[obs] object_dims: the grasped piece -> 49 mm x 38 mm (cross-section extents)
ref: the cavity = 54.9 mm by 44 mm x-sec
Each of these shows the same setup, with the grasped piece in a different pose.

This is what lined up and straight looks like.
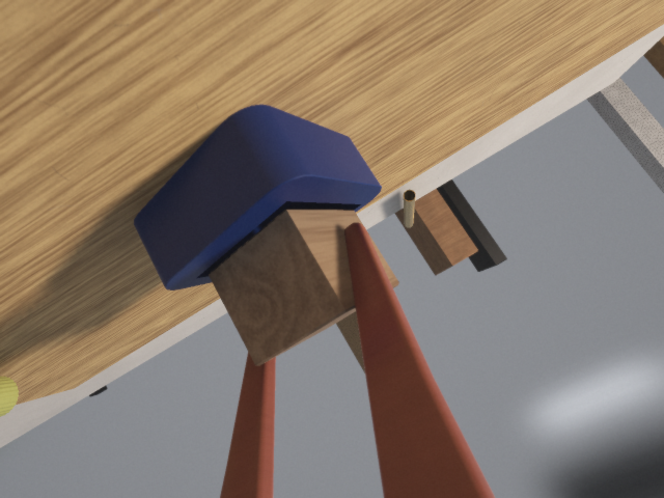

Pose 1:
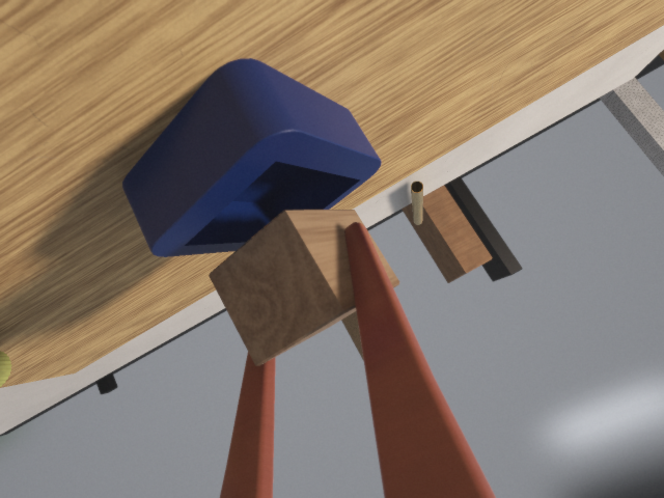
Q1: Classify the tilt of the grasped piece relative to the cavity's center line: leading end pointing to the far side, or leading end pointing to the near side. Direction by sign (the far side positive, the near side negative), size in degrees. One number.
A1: -2

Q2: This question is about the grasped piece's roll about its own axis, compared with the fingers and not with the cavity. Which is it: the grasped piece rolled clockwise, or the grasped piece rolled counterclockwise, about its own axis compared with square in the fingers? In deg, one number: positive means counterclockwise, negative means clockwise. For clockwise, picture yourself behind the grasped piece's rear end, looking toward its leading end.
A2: +1

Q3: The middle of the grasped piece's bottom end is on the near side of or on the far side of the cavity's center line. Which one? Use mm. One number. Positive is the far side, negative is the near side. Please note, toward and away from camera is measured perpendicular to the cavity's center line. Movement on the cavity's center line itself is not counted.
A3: +6.8

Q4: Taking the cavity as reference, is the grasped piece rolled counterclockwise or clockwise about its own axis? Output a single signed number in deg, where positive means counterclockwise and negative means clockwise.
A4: 0

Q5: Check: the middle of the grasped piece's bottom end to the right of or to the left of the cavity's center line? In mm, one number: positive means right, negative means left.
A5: -2.9

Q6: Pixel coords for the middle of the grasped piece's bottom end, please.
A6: (286, 238)

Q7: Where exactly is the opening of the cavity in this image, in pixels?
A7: (280, 209)

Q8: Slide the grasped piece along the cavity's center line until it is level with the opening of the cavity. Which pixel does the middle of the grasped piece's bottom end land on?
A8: (276, 219)

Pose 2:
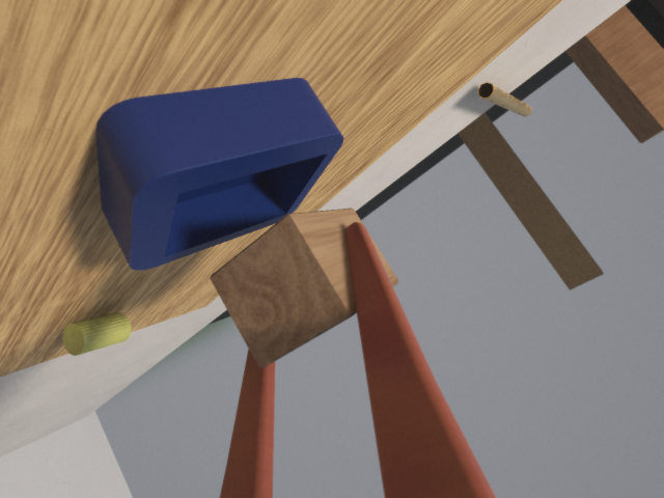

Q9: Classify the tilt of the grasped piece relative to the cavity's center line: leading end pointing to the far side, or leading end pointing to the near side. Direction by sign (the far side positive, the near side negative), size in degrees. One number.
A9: -2

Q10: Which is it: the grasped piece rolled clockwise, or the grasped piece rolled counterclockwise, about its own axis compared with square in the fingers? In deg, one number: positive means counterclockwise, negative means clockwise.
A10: 0

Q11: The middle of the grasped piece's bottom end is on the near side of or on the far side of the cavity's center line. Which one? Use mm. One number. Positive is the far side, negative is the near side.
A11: +4.9

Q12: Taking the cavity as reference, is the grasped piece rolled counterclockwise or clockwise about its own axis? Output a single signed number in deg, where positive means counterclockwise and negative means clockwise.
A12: -29

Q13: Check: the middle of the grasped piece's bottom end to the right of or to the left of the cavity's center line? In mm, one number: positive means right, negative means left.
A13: +7.5

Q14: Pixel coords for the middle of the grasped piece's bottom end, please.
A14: (287, 238)

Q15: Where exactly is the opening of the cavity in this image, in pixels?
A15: (244, 206)

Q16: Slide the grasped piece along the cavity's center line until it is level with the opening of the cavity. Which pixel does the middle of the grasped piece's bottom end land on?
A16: (265, 200)

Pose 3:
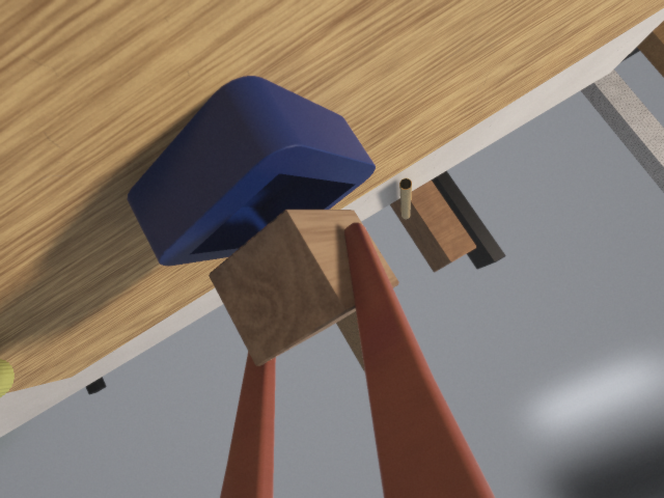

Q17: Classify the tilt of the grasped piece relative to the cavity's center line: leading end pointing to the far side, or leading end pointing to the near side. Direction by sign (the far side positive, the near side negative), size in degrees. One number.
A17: 0

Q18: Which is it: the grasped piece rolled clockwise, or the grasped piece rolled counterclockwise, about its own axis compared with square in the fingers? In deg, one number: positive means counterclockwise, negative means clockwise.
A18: 0

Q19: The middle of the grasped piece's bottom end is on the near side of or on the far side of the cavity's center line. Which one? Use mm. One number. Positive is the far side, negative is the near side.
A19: +1.2

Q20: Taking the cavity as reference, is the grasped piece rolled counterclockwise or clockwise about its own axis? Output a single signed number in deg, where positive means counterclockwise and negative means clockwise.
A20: 0

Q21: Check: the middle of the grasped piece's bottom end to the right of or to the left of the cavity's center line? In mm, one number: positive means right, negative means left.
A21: -2.2

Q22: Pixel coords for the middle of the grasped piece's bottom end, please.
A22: (286, 238)

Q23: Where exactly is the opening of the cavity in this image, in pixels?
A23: (280, 216)

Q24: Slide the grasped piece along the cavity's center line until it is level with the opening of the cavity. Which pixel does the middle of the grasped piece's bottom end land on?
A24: (276, 219)

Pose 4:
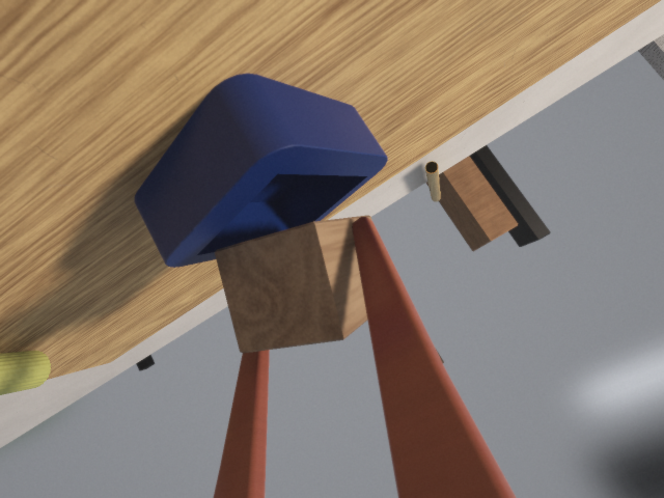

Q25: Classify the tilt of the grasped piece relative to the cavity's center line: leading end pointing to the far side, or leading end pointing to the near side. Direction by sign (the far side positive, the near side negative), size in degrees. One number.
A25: -12

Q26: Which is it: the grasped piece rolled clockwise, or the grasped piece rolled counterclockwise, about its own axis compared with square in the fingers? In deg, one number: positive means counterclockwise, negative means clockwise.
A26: -1

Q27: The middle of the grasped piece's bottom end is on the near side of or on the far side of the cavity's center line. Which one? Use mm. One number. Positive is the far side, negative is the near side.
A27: +0.7

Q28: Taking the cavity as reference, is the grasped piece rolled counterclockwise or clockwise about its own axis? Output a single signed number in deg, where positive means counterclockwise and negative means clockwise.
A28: -8

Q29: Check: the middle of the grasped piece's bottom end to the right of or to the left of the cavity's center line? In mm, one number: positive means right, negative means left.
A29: 0.0

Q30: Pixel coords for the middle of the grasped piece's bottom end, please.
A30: (299, 230)

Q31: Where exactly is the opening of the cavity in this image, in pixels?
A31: (288, 212)

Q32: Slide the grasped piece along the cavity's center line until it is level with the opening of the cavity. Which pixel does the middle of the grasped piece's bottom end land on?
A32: (289, 213)
